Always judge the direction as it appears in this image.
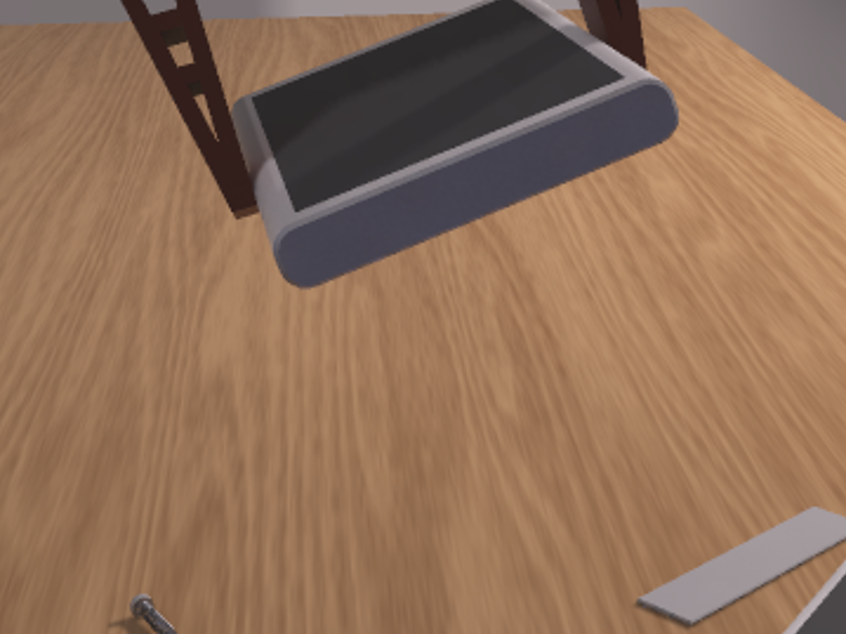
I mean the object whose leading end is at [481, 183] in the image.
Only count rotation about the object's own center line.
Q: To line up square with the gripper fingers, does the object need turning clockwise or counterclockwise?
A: clockwise
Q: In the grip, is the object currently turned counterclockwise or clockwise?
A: counterclockwise
